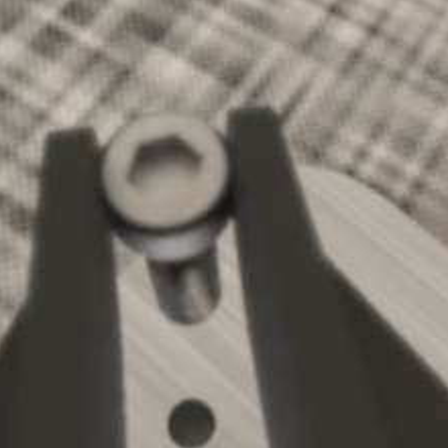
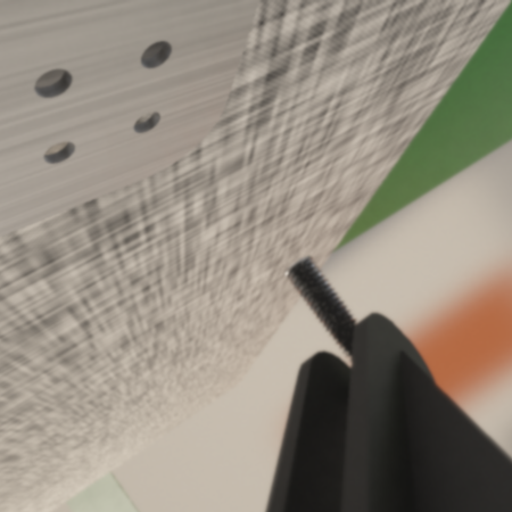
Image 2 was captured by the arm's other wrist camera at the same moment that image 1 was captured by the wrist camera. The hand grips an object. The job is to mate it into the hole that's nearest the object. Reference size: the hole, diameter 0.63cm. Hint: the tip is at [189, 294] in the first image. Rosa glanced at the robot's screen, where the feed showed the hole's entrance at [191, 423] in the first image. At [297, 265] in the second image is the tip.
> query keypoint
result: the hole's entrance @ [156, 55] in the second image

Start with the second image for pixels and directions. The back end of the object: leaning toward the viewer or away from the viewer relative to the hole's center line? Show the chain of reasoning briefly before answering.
If it were straight, the object would be seen about 80° from end-on
It's seen about 77° from end-on
Its back end leans 80 - 77 = 3° toward the viewer, so its tip points away from the viewer
=> toward
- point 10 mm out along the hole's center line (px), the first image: [188, 401]
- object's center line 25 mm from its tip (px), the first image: [167, 182]
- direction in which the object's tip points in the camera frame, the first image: [-0.04, 0.54, 0.84]
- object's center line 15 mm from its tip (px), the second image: [347, 333]
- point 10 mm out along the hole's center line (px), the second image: [188, 100]
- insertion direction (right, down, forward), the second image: [-0.58, -0.82, 0.01]
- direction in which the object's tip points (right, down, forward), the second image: [-0.59, -0.81, 0.07]
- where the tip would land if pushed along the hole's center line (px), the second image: [152, 59]
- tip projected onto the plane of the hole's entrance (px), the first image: [201, 422]

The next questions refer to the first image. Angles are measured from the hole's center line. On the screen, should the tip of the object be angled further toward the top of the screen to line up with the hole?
No

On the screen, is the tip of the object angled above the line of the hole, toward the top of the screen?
Yes
